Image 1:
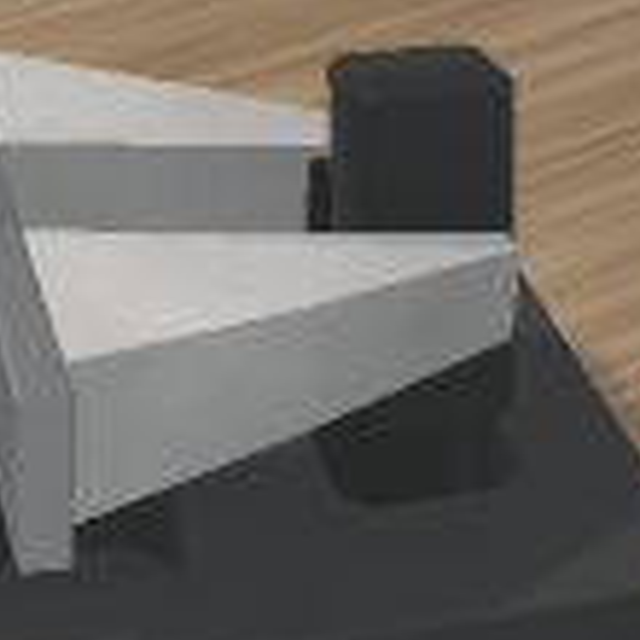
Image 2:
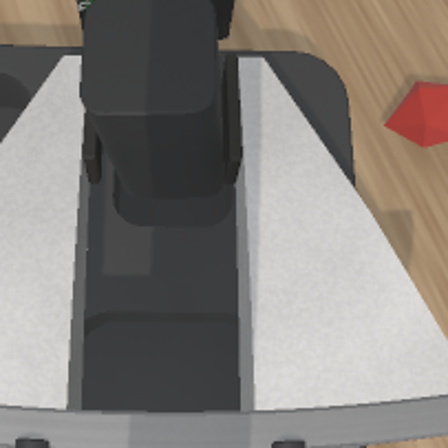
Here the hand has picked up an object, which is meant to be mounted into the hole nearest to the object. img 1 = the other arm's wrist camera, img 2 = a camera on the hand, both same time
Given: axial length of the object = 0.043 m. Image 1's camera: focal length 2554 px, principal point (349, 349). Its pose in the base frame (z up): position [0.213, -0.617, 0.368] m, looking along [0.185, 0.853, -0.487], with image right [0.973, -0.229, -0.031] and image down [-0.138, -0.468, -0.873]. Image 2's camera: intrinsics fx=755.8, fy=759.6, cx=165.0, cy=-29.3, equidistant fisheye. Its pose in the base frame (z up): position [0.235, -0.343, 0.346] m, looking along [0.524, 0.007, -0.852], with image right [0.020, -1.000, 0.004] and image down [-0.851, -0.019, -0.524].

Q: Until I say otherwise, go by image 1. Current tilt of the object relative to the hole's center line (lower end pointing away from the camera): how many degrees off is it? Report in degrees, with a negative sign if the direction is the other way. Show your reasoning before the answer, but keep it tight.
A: Lower end at (425, 393)
30 mm back along its center line: (420, 171)
If it were straight, that would be at (420, 181)
The difference has a component of 11.0 px further from the camera
At about 3.5 px/mm, that's 11.0 / 3.5 = 3.1 mm
Its tail end leans asin(3.1 / 30) = 6° that way, so its lower end points nearer to the camera
=> -6
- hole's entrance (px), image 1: (414, 448)
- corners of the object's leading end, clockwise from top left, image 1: (330, 373), (477, 354), (523, 415), (368, 435)
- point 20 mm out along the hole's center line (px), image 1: (411, 312)
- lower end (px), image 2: (173, 150)
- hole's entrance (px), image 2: (173, 169)
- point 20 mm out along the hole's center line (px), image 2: (175, 137)
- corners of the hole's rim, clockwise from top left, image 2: (116, 112), (232, 114), (233, 227), (111, 225)
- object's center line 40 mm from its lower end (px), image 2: (150, 59)
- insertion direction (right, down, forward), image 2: [0.00, 0.52, 0.85]
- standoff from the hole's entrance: 7.9 mm
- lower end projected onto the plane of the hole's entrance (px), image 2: (173, 162)
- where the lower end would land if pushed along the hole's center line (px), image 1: (426, 446)
